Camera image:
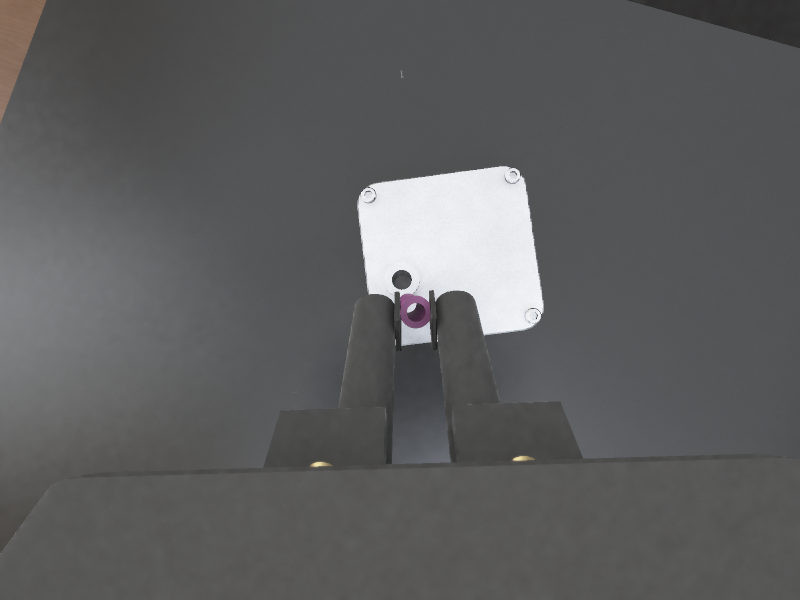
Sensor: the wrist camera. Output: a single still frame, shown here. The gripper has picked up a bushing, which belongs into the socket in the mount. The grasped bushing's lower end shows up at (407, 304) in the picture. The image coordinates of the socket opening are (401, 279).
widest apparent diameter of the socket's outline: 20 px
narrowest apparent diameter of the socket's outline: 20 px
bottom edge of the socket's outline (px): (401, 289)
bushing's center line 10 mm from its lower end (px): (412, 308)
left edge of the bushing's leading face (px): (397, 304)
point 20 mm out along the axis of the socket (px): (400, 274)
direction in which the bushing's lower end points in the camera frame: [-0.13, -0.14, 0.98]
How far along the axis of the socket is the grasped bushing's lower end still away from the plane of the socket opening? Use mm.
Can't tell exactly from nearly end-on: about 9 to 28 mm. A side view would settle it.
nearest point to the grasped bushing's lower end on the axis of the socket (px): (399, 272)
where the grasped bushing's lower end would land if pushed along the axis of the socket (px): (409, 307)
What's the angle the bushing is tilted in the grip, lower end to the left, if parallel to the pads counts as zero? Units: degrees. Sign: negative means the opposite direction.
8.9
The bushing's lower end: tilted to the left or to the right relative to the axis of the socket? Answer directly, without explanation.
left
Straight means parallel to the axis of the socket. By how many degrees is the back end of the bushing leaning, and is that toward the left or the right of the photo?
9.4°, toward the right.
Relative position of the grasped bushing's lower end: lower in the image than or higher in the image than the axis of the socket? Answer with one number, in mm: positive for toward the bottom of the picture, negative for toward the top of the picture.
11.3
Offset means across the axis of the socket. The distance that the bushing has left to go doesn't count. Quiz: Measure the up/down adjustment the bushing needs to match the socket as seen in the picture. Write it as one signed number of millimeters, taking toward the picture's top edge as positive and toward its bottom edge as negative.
+11.3 mm
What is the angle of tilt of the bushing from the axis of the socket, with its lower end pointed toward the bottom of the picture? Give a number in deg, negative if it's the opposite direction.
-11.3
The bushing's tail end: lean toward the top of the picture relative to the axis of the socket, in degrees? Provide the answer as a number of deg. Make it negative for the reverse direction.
-11.3
